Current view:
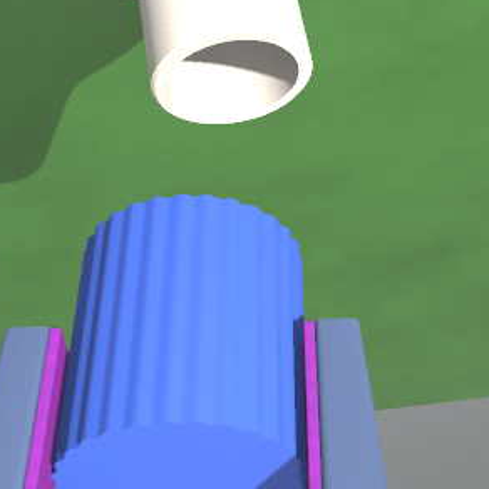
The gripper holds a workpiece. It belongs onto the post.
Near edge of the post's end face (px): [227, 34]
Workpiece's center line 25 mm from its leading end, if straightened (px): [221, 451]
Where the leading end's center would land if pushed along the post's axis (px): [172, 116]

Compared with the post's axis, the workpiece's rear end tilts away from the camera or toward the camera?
Toward
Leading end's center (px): [193, 262]
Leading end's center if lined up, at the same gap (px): [261, 228]
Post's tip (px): [233, 80]
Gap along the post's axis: 23.4 mm
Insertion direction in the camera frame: [-0.20, -0.82, 0.54]
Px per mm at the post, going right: 7.1

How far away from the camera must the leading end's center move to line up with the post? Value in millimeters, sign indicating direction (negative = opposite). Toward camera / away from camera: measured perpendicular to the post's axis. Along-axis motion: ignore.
-6.4

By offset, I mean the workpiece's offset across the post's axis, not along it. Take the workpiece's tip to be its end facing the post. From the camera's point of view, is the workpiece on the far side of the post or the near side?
The far side
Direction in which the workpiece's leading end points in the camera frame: [-0.05, -0.71, 0.70]

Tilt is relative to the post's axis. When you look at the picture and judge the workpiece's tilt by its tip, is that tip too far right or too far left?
The tip is too far right.
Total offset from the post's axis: 11.3 mm
